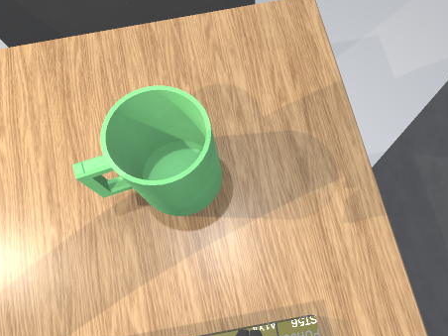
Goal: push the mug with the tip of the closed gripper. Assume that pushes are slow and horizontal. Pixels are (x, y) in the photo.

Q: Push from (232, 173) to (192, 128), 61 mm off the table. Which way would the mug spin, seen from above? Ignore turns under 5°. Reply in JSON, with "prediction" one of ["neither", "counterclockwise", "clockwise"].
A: {"prediction": "counterclockwise"}
